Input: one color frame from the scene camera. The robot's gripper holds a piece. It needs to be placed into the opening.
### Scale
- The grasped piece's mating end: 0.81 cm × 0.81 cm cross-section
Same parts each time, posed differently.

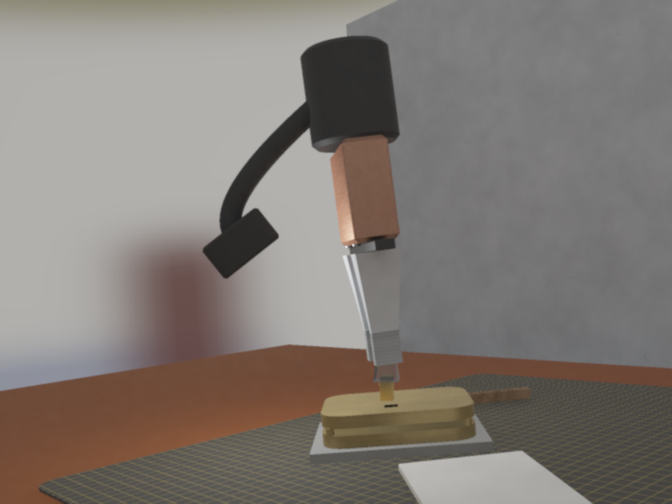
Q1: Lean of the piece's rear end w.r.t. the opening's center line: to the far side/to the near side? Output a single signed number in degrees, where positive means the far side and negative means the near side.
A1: 0
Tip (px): (387, 399)
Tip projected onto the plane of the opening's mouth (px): (387, 406)
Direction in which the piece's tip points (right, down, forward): [0.02, 1.00, -0.02]

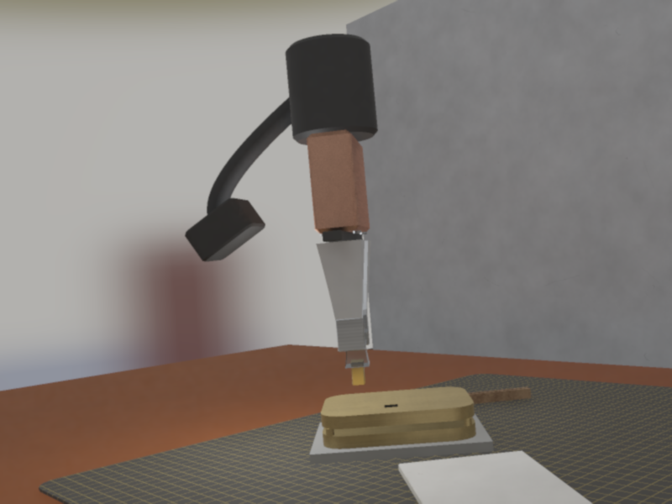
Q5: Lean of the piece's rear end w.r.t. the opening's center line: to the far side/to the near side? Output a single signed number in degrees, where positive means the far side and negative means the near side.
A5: -6
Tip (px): (359, 383)
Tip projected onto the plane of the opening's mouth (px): (360, 401)
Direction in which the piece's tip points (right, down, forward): [0.09, 0.99, 0.08]

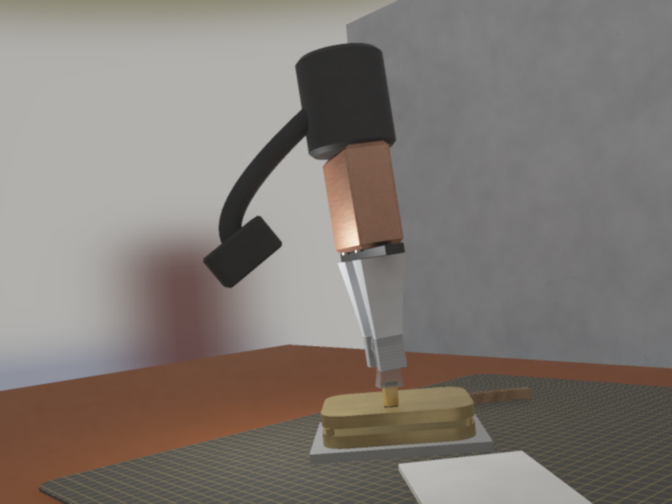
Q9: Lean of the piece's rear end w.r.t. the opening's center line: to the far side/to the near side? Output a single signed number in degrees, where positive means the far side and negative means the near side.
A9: +2
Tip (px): (391, 405)
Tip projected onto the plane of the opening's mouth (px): (391, 405)
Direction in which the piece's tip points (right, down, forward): [0.07, 1.00, -0.05]
